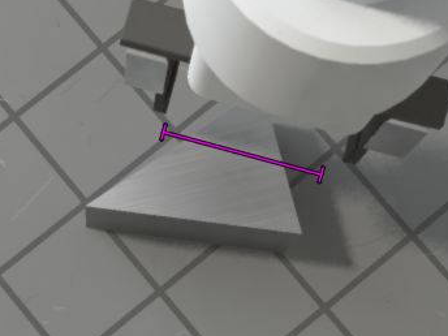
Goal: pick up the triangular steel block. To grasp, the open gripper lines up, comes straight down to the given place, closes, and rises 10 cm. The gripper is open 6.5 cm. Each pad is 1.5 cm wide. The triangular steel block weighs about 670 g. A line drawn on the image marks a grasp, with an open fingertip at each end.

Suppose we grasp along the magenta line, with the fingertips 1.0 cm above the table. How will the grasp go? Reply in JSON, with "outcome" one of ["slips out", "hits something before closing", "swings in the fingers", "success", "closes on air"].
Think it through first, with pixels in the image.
Open fingertips: [163, 132] and [321, 174]
Way in: clear.
The fingers overlap it by 3.0 cm from their tips.
They meet a corner or a slope.
That's too steep for friction to hold.
Answer: {"outcome": "slips out"}
